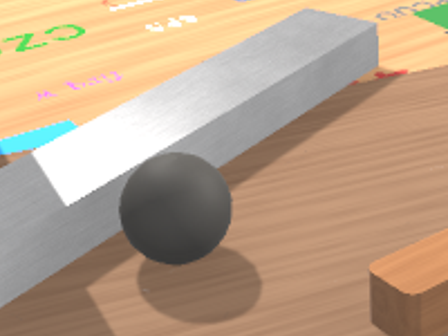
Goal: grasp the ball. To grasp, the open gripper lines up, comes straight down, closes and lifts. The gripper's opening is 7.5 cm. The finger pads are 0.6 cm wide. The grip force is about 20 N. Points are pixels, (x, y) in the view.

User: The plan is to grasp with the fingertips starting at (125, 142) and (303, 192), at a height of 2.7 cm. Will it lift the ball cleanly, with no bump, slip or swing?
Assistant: No.
